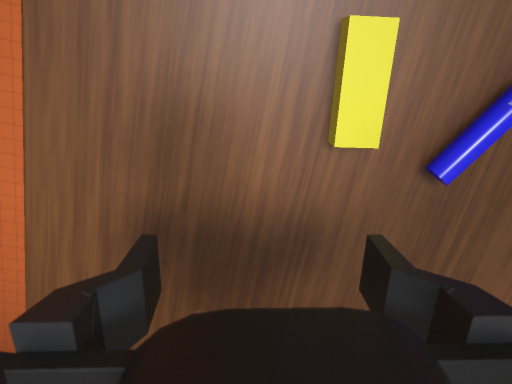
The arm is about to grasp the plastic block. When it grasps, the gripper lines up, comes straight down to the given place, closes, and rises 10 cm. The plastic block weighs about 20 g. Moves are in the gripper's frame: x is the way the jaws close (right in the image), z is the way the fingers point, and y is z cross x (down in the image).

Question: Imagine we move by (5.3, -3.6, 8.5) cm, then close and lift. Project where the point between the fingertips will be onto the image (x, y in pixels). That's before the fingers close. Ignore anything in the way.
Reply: (349, 126)

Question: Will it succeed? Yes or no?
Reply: Yes

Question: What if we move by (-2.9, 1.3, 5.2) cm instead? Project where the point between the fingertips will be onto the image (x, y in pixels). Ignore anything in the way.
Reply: (198, 230)

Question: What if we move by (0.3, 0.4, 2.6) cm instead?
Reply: (265, 239)

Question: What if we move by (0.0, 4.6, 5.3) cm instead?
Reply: (253, 282)

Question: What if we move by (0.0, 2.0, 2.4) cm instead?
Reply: (257, 273)

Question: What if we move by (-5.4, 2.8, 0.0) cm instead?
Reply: (120, 326)

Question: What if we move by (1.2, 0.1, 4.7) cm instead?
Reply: (280, 214)

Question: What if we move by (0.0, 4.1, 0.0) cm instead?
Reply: (259, 350)
